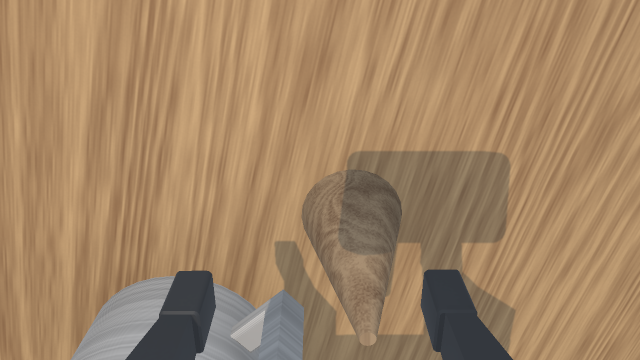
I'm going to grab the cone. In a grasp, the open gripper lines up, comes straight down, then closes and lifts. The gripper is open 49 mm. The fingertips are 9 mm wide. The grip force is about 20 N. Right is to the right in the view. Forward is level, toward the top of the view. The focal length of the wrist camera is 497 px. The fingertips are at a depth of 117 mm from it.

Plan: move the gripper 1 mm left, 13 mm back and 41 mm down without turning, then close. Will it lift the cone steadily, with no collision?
No.

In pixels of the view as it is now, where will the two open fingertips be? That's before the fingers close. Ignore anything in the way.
(238, 244) and (390, 243)
